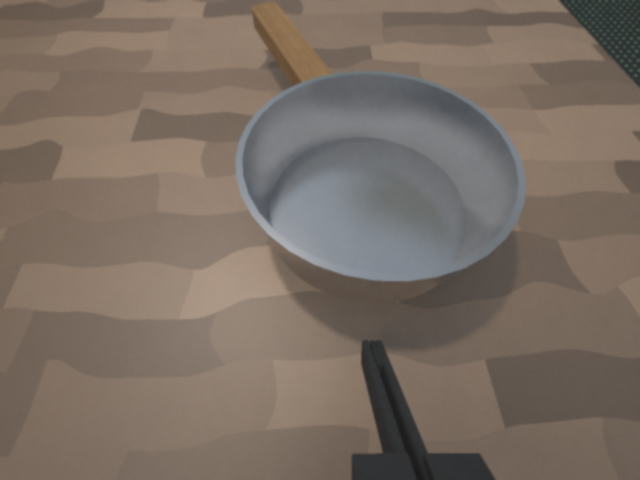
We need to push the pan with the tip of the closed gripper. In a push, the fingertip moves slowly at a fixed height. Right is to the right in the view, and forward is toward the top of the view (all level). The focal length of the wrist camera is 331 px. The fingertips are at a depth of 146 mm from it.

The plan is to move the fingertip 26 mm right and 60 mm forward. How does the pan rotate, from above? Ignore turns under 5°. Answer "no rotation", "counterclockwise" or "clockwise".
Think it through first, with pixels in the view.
The push goes from (371, 353) to (410, 239).
In the view, it goes mostly up.
The center of mass is at (363, 181). Projected to the push's height, it's at (364, 177).
The push's line passes right of the center of mass.
Pushing up, right of the center of mass, turns it counterclockwise.
Answer: counterclockwise

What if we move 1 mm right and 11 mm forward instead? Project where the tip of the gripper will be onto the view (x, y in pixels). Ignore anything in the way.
(371, 329)

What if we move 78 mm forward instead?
(360, 212)

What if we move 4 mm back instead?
(372, 362)

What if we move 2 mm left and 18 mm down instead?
(363, 362)
